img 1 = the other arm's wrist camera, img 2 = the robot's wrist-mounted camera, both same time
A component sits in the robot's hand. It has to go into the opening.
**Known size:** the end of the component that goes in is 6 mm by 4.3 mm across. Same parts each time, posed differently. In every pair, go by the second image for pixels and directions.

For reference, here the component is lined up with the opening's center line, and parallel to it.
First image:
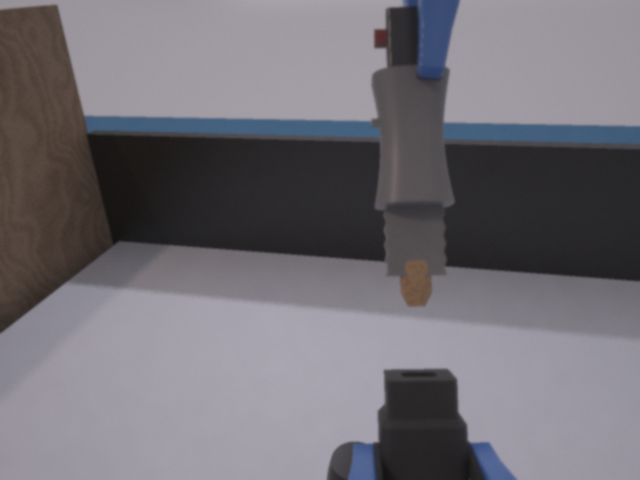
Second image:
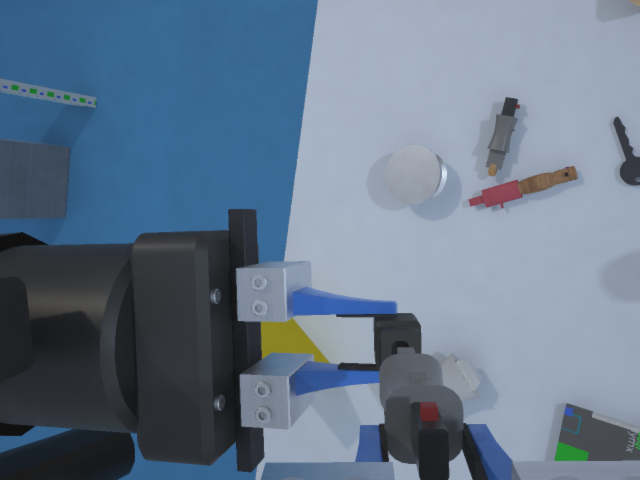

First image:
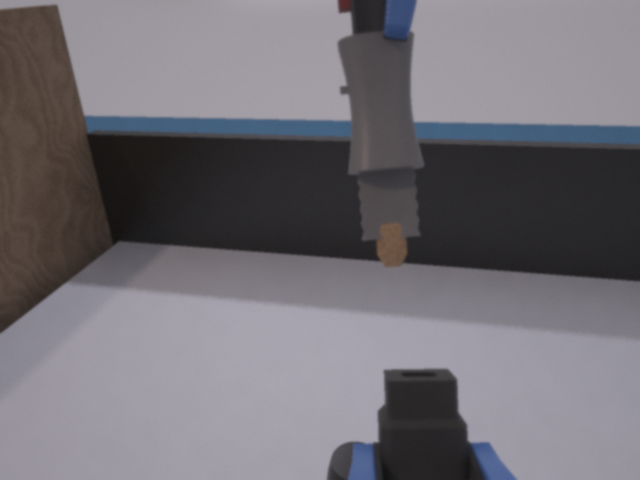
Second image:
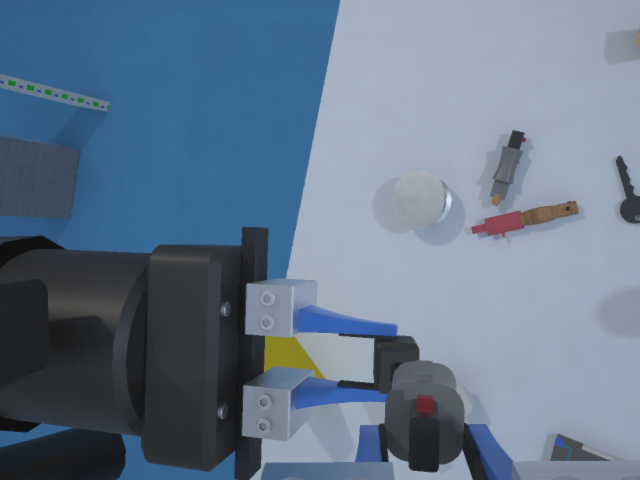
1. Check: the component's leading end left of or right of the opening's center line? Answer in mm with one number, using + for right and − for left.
5.3
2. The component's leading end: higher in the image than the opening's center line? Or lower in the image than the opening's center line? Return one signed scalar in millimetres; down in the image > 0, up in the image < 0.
-3.8
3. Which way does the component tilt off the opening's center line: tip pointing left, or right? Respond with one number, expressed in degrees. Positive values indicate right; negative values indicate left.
6.5
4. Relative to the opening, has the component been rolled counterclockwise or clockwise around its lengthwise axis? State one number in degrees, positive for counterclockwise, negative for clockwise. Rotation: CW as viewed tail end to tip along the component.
0.1
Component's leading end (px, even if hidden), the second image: (423,378)
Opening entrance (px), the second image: (398,373)
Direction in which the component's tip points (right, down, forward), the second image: [0.17, 0.06, 0.98]
